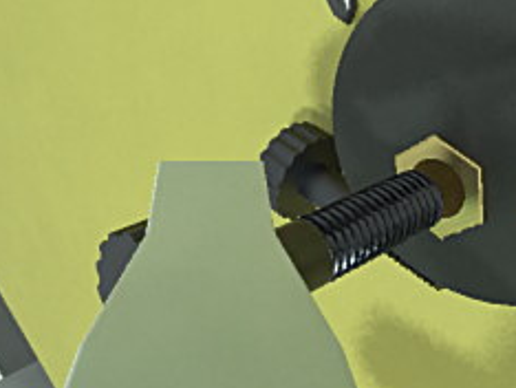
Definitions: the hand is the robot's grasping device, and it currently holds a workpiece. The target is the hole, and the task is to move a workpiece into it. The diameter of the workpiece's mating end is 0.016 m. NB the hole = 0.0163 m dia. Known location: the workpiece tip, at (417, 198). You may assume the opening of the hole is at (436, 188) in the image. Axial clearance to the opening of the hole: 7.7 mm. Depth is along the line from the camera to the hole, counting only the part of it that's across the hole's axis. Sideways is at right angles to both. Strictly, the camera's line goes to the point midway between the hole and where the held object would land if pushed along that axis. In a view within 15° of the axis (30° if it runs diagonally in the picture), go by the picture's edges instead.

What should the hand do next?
It's lined up and straight, so slide it straight in.
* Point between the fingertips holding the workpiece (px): (210, 276)
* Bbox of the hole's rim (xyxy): [409, 158, 465, 218]
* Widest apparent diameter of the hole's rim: 65 px
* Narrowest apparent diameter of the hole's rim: 50 px
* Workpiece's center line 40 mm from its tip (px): (303, 255)
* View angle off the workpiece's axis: 41°
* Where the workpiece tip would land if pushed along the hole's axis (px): (436, 188)
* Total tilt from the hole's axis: 2°
